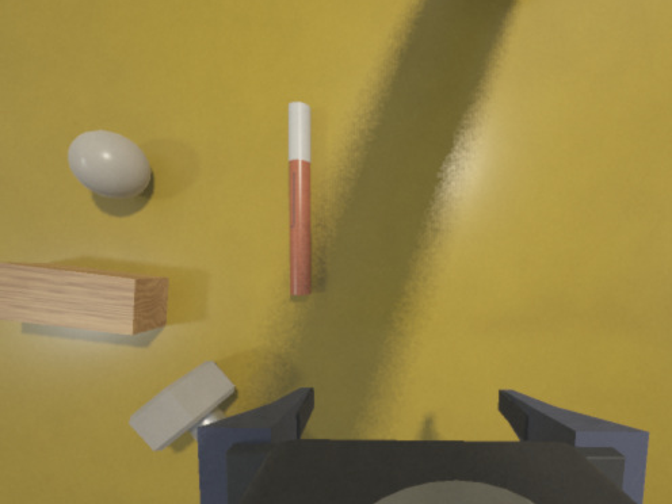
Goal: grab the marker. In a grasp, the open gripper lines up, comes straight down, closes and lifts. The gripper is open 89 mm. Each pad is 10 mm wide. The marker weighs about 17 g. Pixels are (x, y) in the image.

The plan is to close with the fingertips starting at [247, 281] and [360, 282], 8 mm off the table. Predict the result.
It's held firmly, and lifts cleanly.
